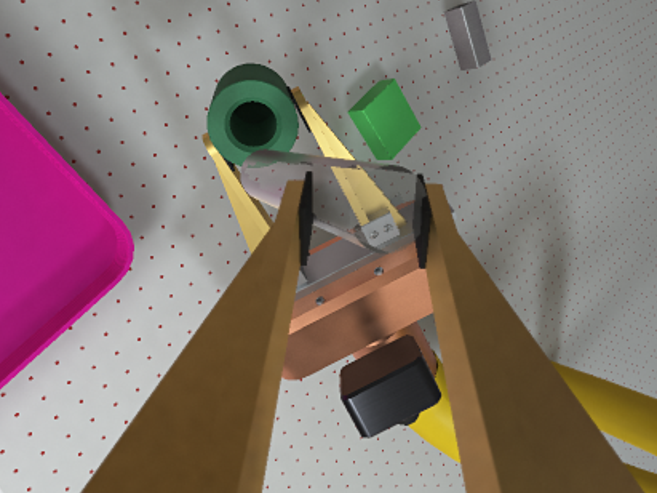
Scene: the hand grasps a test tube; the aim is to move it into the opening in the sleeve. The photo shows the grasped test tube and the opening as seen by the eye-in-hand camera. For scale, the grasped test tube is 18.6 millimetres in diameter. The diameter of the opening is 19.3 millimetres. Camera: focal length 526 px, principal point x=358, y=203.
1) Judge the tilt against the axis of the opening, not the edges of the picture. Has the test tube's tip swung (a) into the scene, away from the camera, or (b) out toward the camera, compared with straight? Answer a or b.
a

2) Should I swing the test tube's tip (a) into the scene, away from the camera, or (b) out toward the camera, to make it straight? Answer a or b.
b

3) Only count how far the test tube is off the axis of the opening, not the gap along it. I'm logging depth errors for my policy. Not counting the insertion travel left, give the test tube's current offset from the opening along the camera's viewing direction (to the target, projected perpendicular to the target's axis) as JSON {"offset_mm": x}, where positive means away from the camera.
{"offset_mm": 10.3}

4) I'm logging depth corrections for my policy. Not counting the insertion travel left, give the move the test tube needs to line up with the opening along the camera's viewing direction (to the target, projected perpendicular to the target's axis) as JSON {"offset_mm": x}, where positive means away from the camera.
{"offset_mm": -10.3}

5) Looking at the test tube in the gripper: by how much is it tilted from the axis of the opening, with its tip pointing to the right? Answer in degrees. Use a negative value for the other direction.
-15

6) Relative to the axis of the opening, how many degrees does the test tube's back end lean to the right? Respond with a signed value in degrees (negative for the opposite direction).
15
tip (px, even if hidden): x=264, y=174
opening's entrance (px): x=253, y=125
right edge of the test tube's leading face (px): x=286, y=173
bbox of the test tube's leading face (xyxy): [242, 151, 286, 197]
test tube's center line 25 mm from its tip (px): x=286, y=180
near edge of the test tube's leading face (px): x=262, y=151
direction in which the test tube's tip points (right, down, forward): [-0.44, -0.13, 0.89]
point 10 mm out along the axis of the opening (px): x=253, y=131
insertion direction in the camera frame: [-0.19, -0.38, 0.91]

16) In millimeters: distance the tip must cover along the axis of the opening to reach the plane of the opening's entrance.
Hard to tell from nearly end-on: about 24 to 48 mm. A side view would settle it.
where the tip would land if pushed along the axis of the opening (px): x=263, y=149
